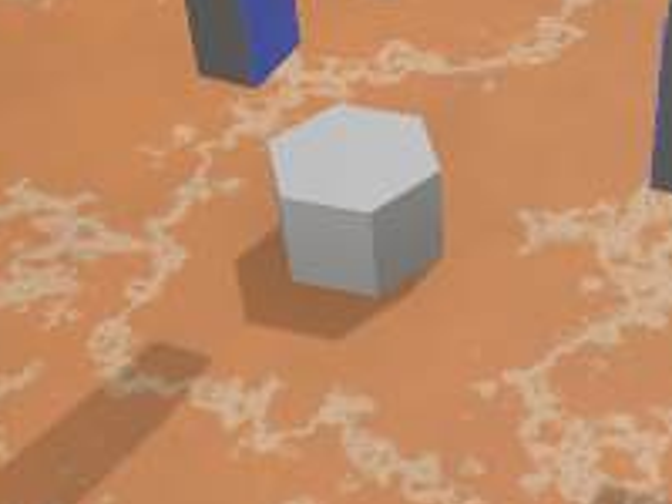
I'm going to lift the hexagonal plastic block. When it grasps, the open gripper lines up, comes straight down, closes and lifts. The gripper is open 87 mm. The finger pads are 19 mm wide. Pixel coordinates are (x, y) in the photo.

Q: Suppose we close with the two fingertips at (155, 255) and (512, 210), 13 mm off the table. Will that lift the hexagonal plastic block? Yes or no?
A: Yes
